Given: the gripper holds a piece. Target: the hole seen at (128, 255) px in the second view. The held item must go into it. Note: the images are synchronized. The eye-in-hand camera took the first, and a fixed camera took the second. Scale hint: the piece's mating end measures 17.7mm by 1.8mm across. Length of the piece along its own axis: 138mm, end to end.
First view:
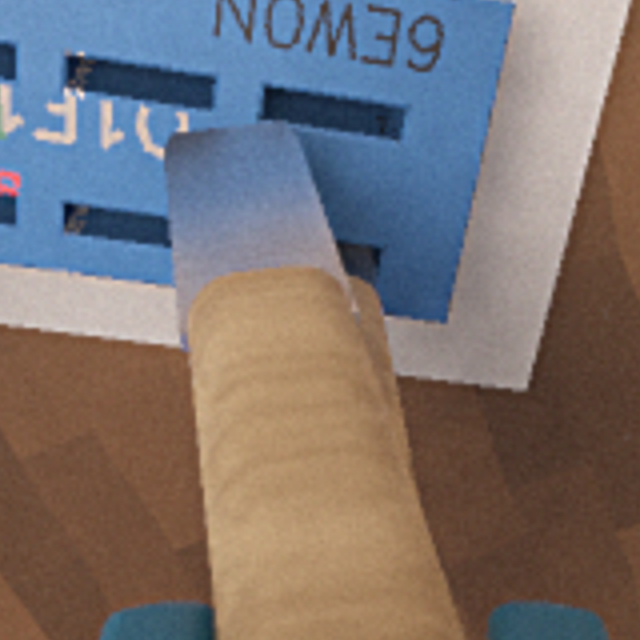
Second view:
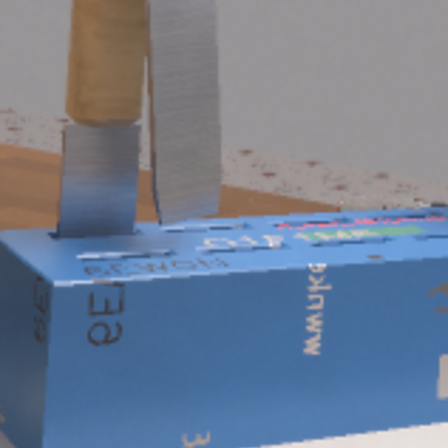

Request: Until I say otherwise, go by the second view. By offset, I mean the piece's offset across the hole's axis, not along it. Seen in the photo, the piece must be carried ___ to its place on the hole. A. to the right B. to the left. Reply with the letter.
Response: B
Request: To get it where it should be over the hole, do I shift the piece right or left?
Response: left
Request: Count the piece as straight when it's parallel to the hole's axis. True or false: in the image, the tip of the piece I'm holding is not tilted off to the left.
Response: True
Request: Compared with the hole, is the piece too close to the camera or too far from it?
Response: Too far
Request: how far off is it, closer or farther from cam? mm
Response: farther, 8 mm
